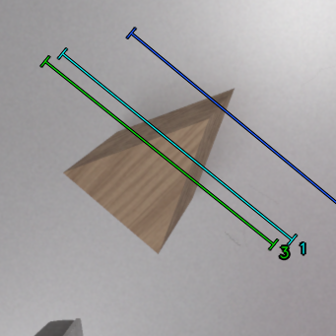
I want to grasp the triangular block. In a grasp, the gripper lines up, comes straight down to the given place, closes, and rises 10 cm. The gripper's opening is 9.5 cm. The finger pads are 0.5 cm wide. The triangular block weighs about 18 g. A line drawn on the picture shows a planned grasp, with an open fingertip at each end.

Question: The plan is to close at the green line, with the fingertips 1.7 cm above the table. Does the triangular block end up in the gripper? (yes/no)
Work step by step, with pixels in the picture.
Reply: Open fingertips: [45, 61] and [273, 244]
Way in: clear.
The fingers overlap it by 2.2 cm from their tips.
Width at the pads: 2.6 cm
Once gripped, the pads press on it about 25° from head-on.
Weight: about 18 g
Center of mass: [164, 159], 0.1 cm horizontally from the middle of where it's gripped
The pads can hold that.
Answer: yes
